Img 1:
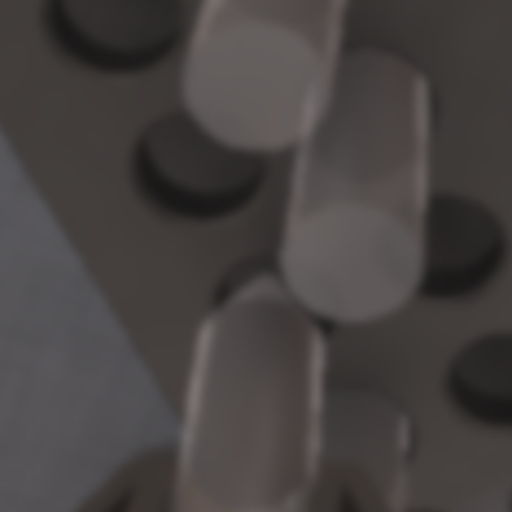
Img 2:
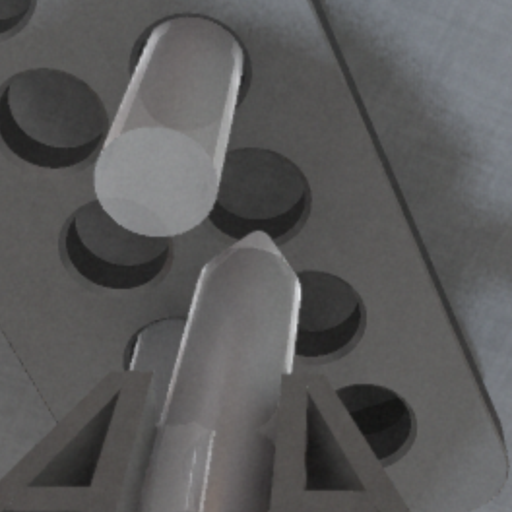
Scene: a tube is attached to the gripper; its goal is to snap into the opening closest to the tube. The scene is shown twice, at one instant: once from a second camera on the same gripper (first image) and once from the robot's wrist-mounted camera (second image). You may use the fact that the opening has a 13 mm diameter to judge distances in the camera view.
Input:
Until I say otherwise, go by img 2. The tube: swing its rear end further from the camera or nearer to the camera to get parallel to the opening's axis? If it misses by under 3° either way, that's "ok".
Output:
ok
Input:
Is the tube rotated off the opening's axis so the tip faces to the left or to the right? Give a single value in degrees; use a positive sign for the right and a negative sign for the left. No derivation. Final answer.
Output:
2.2
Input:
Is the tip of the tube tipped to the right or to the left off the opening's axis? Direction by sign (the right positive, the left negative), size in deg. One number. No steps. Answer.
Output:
2.2
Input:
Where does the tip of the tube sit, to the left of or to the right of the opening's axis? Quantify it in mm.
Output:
Right, 1.4 mm
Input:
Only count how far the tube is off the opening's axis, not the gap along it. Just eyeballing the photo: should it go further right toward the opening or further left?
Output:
It should go further left.
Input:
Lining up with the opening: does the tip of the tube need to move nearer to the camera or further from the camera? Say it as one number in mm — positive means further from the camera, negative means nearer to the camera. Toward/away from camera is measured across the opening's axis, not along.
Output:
-4.4
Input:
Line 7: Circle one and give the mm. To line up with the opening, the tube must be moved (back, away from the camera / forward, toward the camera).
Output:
Forward, toward the camera, 4.4 mm
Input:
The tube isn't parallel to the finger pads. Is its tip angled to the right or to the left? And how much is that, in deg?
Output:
Right, 2.3°
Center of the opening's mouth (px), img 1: (278,310)
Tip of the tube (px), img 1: (267,287)
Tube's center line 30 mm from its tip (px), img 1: (246,474)
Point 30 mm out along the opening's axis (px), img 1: (248,502)
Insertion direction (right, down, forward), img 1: [0.00, -0.41, 0.91]
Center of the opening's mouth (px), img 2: (253,200)
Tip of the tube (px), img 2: (258,241)
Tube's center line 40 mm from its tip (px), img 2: (213,472)
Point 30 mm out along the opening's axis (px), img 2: (232,345)
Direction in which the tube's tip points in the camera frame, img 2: [0.03, -0.38, 0.93]
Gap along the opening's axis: 2.3 mm
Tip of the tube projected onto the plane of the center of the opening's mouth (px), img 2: (259,232)
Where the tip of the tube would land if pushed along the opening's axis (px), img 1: (269,275)
